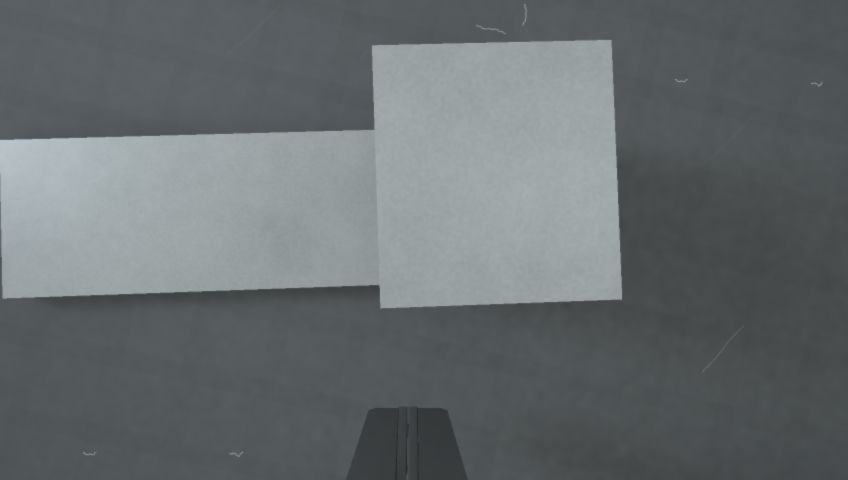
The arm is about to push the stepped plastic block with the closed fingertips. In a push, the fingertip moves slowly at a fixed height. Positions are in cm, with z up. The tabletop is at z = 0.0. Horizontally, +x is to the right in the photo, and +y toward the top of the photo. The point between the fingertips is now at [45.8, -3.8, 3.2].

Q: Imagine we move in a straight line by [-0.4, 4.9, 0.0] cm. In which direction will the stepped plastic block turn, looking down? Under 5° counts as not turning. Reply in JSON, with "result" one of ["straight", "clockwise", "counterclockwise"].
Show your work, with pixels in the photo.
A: The push goes from [407, 419] to [390, 220].
In the photo, it goes mostly up.
The center of mass is at [391, 200].
The push's line passes through the center of mass.
Pushing up, through the center of mass, slides it with almost no turn.
Answer: {"result": "straight"}
